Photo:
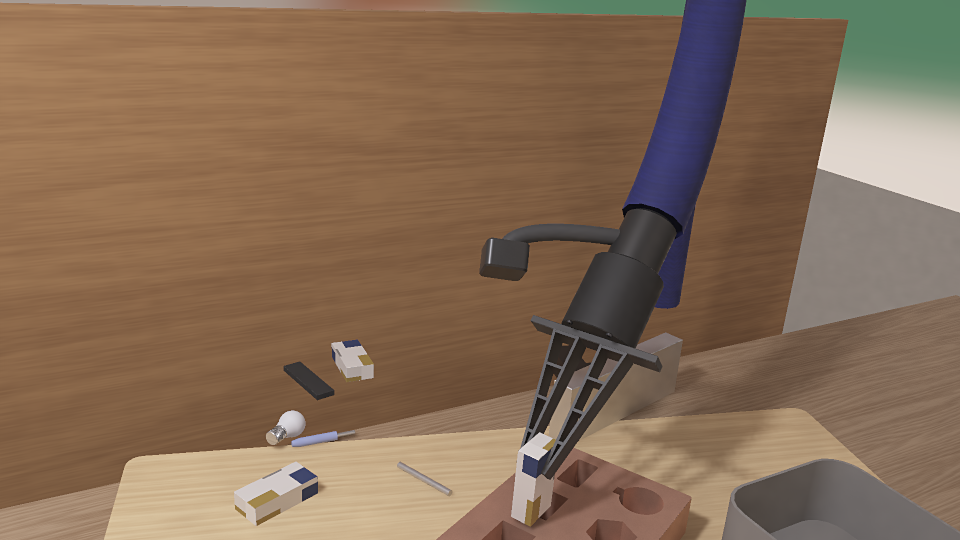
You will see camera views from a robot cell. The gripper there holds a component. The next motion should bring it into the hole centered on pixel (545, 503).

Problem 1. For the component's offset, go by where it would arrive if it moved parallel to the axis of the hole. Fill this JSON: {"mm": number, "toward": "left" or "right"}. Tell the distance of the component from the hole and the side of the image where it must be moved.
{"mm": 10.3, "toward": "right"}
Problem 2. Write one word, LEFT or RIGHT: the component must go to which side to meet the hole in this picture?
RIGHT
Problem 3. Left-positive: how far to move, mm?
-10.3 mm
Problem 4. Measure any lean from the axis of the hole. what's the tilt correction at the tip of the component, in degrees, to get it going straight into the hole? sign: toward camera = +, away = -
+3°
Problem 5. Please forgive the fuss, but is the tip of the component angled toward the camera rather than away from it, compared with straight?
No
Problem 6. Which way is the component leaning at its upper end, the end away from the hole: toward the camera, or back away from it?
Toward the camera
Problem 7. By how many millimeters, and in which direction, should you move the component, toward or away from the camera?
17.7 mm away from the camera
